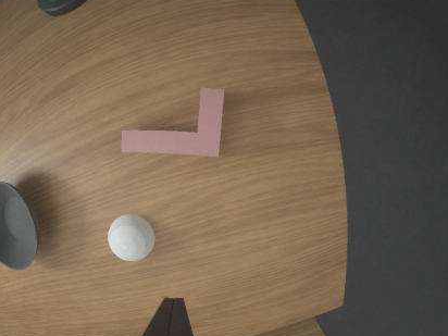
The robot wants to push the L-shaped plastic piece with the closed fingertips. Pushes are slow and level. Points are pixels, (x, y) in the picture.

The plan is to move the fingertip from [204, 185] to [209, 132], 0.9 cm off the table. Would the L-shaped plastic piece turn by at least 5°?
Yes
